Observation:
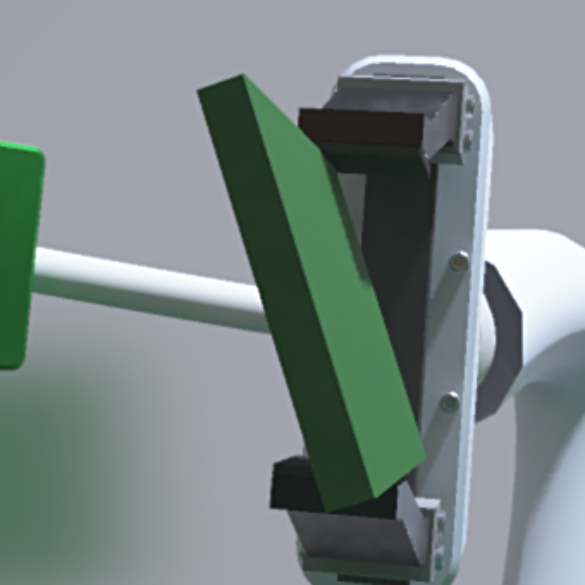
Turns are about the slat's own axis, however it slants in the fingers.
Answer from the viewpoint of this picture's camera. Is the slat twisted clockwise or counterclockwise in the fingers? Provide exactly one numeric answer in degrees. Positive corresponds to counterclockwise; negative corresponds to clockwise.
+21.6
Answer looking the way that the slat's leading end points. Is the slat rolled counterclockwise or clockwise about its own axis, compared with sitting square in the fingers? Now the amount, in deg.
clockwise, 21.6°
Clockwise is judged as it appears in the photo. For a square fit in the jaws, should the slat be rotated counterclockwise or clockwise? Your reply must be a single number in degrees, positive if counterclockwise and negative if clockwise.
-21.6
